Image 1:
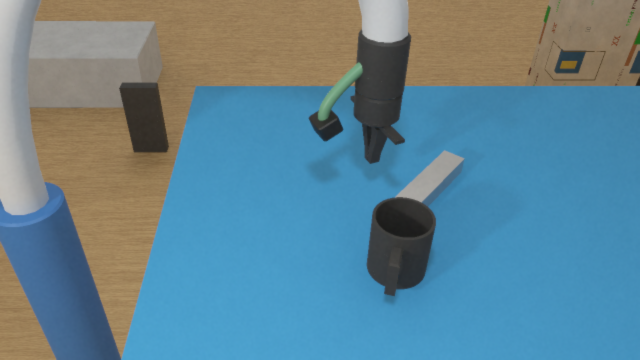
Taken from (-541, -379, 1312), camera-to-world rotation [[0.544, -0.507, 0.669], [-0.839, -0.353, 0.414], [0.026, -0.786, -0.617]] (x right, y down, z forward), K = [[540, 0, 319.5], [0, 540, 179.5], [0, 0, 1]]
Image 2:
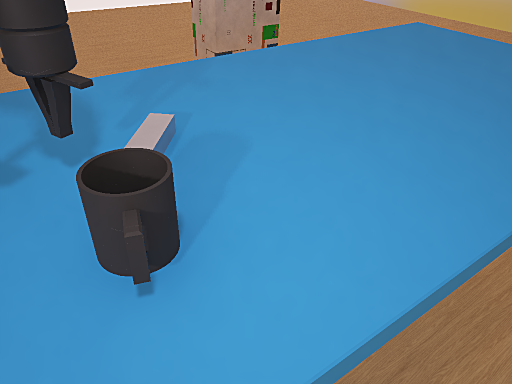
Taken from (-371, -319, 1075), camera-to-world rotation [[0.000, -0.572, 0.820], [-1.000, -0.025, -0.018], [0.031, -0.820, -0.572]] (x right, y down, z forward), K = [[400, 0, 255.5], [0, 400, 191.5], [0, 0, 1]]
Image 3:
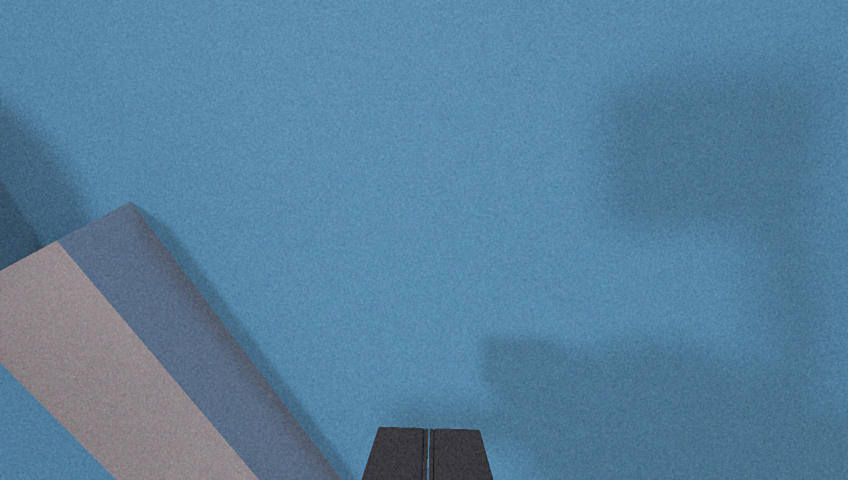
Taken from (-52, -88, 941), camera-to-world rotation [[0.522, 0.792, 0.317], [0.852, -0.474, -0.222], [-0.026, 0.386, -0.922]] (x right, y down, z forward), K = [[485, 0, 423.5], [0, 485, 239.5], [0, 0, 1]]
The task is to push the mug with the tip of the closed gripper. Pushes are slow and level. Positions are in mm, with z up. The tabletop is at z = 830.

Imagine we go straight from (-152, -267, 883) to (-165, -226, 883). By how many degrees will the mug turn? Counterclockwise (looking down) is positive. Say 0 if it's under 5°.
-30
